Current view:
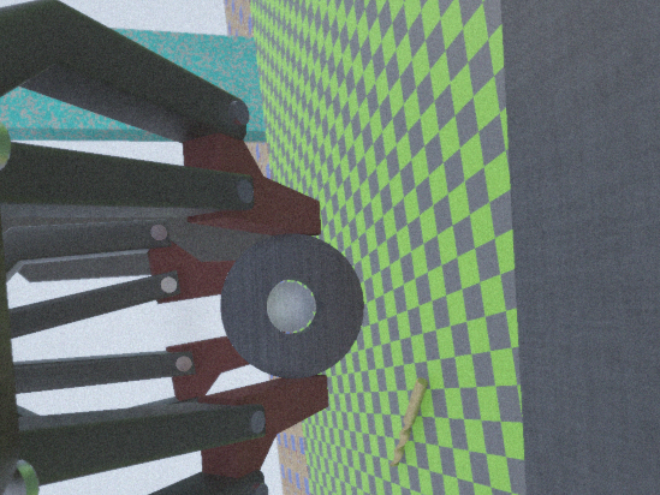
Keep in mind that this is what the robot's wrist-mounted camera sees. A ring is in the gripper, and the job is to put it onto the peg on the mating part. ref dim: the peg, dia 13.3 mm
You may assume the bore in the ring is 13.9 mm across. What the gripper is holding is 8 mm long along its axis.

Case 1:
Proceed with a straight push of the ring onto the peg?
Yes. It's lined up and straight, so guide it straight on.
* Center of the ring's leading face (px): [289, 306]
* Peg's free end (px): [288, 306]
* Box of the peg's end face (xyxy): [263, 281, 313, 332]
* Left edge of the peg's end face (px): [263, 306]
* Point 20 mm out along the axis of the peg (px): [302, 306]
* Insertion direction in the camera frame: [-0.23, -0.06, 0.97]
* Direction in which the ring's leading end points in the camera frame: [-0.23, -0.06, 0.97]
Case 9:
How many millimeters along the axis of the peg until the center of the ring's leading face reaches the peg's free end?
Unclear when looking along the axis: probably 0 to 7 mm. A side view would settle it.
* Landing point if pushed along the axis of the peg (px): [288, 306]
